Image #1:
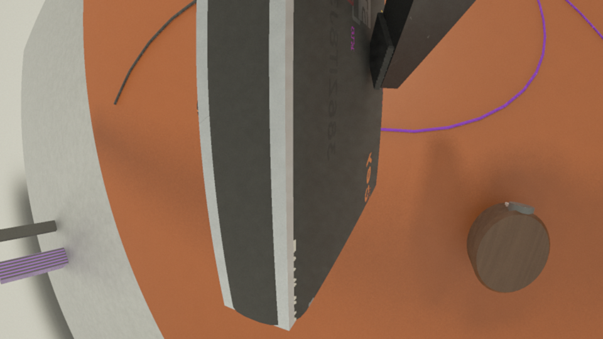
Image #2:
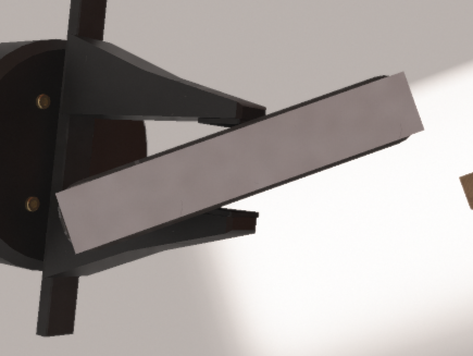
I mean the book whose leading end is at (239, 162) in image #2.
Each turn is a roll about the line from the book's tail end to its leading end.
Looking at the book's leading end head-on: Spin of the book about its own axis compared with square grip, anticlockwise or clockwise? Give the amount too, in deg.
Anticlockwise, 24 degrees
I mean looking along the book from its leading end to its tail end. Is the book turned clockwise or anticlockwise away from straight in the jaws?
Anticlockwise
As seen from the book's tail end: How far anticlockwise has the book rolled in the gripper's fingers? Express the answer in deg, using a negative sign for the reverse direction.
-24
